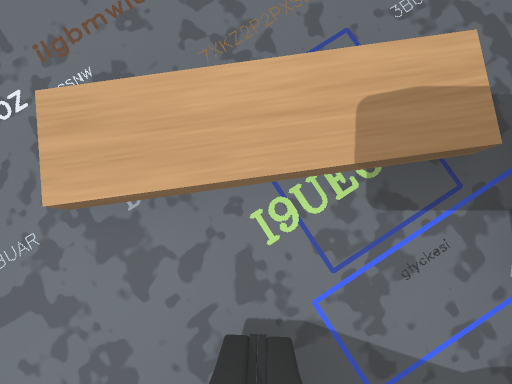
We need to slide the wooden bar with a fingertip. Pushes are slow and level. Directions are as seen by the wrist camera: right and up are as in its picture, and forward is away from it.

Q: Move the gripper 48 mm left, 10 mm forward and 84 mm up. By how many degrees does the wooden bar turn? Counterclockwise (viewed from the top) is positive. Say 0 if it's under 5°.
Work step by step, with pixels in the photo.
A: The push goes from (257, 349) to (104, 68).
In the photo, it goes mostly up.
The center of mass is at (263, 123).
The push's line passes left of the center of mass.
Pushing up, left of the center of mass, turns it clockwise.
Answer: -34
